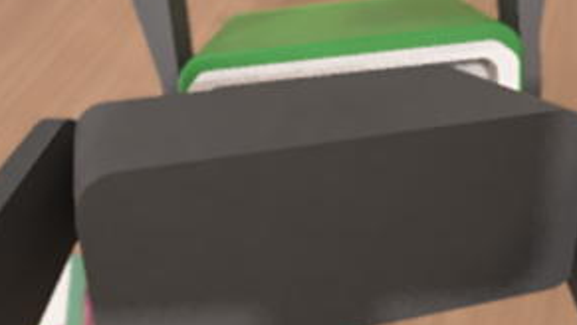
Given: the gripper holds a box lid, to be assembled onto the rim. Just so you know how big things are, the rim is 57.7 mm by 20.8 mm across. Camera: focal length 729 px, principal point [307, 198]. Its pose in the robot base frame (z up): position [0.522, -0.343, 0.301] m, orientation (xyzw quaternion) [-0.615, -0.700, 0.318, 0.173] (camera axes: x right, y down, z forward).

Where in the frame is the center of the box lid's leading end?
[284, 157]

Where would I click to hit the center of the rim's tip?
[353, 123]

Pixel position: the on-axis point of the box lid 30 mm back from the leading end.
[350, 228]

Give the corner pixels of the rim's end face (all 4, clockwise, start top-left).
[183, 82], [518, 46], [519, 162], [202, 193]

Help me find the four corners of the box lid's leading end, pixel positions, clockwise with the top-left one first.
[68, 105], [462, 59], [459, 199], [95, 261]

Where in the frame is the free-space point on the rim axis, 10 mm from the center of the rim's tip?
[356, 139]

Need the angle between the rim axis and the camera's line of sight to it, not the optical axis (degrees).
15.3°

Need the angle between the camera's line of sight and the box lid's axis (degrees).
22.5°

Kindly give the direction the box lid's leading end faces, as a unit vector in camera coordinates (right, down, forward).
[-0.29, -0.33, 0.90]

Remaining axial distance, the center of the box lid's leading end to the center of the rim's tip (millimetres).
16.7 mm

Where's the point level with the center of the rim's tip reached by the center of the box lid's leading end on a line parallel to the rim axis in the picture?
[289, 128]

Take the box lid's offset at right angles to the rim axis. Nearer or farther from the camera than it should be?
farther

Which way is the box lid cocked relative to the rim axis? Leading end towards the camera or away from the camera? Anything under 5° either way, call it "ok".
ok

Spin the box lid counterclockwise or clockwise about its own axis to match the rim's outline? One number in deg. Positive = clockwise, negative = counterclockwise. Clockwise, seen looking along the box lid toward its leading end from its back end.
-3.4

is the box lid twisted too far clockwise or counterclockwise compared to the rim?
clockwise

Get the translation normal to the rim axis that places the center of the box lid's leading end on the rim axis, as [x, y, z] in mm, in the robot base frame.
[-2.4, 11.2, -0.6]

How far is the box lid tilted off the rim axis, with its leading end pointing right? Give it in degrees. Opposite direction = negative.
-18.2

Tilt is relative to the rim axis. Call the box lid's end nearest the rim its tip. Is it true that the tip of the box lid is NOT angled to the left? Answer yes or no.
no

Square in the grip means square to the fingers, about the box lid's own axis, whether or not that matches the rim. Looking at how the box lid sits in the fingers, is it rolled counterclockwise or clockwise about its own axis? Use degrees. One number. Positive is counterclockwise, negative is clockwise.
4.0

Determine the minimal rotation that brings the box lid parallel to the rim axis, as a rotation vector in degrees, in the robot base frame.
[9, 0, -16]
